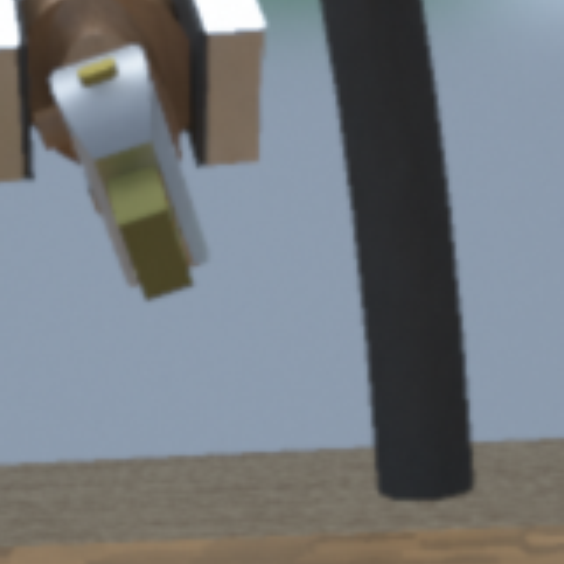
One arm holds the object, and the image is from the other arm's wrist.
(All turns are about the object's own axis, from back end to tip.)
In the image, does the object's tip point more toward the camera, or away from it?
Toward
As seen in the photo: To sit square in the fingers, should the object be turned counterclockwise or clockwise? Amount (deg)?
Clockwise, 16 degrees
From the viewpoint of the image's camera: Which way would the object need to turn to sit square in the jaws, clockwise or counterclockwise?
Clockwise
